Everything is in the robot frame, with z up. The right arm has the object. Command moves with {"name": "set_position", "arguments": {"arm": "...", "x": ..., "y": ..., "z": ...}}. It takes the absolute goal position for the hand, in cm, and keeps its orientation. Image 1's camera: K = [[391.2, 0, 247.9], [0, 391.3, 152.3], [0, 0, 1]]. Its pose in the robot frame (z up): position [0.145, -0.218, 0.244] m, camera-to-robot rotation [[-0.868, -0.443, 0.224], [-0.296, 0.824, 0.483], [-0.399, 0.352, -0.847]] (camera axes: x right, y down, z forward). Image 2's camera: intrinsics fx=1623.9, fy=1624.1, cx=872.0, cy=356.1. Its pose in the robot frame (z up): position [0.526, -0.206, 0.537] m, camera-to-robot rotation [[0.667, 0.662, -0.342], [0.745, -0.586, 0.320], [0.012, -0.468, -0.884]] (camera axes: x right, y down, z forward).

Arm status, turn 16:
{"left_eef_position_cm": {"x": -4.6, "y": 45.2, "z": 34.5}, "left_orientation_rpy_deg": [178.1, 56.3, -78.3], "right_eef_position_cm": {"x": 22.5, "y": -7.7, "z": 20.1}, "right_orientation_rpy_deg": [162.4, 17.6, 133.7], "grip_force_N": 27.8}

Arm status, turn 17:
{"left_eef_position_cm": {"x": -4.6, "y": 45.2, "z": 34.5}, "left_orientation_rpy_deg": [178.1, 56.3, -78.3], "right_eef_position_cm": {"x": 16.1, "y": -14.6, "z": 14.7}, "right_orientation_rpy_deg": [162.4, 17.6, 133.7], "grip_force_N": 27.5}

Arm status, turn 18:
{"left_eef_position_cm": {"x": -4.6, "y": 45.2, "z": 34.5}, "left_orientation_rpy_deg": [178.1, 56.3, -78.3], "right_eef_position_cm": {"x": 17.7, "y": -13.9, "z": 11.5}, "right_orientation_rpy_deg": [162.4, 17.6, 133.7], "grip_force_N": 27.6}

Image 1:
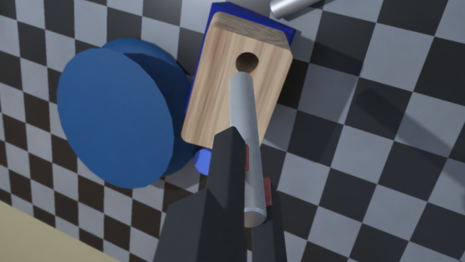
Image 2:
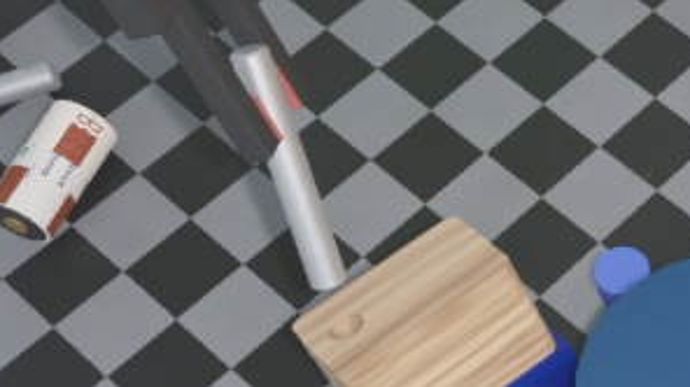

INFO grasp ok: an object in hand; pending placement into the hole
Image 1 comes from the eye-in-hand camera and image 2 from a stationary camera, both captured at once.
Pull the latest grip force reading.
27.6 N

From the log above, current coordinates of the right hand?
{"x": 17.7, "y": -13.9, "z": 11.5}

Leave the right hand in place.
{"name": "set_position", "arguments": {"arm": "right", "x": 17.7, "y": -13.9, "z": 11.5}}
